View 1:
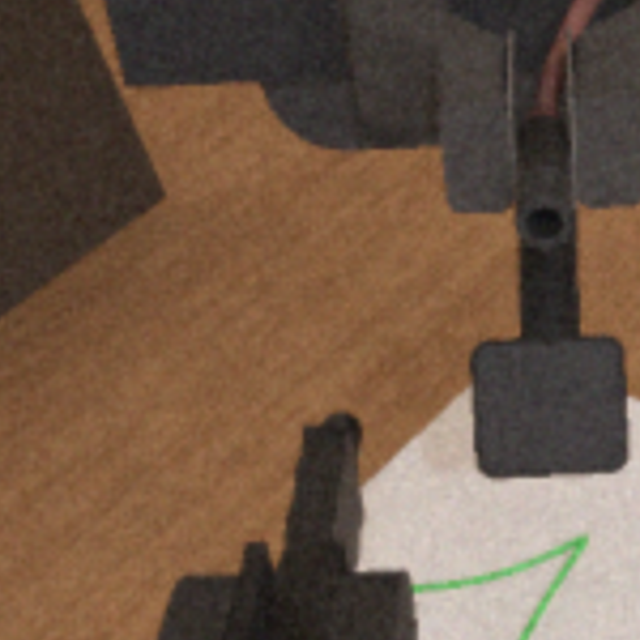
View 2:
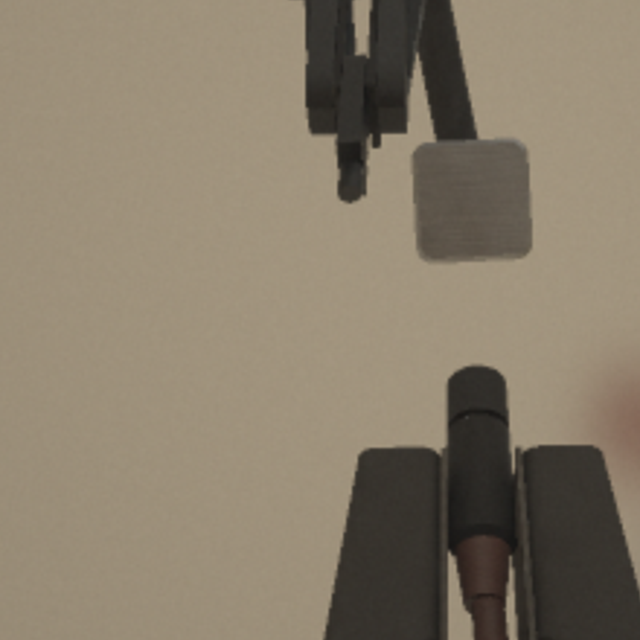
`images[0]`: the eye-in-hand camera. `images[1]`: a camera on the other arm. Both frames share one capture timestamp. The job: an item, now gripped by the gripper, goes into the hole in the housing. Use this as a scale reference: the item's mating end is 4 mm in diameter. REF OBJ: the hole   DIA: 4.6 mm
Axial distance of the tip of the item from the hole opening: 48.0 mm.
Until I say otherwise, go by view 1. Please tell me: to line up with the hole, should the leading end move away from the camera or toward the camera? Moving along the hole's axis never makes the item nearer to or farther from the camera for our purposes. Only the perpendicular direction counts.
away
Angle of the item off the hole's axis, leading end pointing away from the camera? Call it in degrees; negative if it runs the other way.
-5
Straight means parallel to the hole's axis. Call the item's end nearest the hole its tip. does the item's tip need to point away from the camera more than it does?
yes
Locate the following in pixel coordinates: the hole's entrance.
(544, 224)
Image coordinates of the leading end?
(342, 426)
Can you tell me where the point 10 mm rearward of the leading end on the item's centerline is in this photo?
(330, 500)
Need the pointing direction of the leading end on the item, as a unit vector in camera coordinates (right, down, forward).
[-0.01, -0.70, 0.72]
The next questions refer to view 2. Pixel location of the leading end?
(349, 194)
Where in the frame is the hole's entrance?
(476, 383)
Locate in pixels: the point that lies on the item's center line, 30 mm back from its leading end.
(357, 86)
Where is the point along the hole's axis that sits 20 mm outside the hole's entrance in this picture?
(472, 276)
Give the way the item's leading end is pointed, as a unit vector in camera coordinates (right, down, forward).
[0.04, 0.67, -0.74]
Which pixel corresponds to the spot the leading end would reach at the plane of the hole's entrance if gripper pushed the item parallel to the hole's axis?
(323, 420)
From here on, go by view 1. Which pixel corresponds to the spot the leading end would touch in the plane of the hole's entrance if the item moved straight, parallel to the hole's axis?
(383, 185)
